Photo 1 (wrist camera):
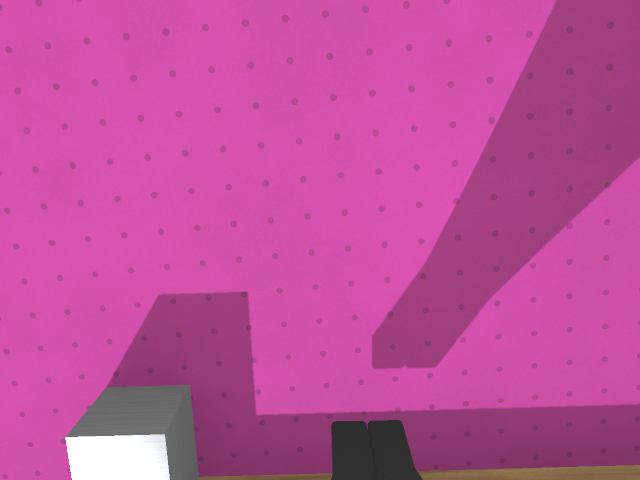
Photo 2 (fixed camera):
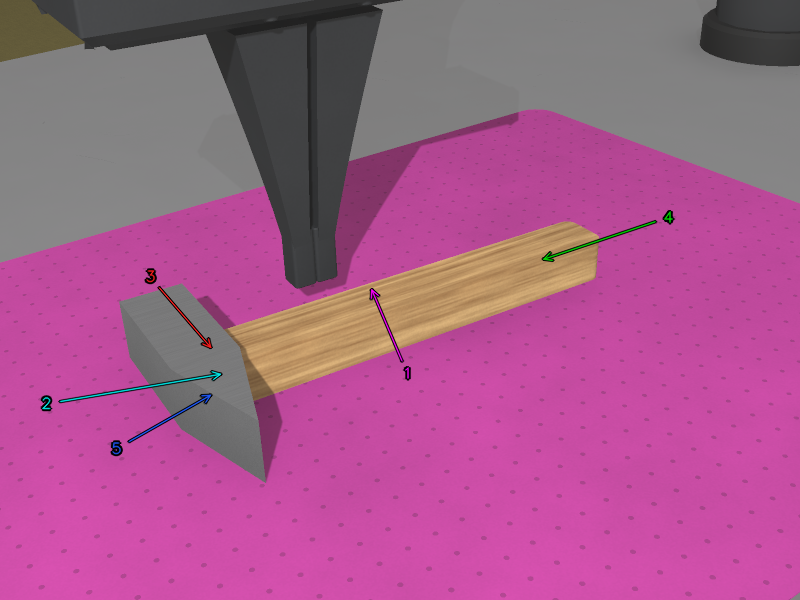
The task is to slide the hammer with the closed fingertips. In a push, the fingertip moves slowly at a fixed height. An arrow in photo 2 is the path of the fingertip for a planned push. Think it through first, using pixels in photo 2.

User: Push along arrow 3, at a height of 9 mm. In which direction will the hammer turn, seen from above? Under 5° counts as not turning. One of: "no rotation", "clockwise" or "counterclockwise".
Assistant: Center of mass: [219, 359]
Path: [159, 287] to [210, 347]
Looking along the push, its line passes 2 mm left of the center of mass.
That leaves almost no lever to turn it.
Answer: no rotation
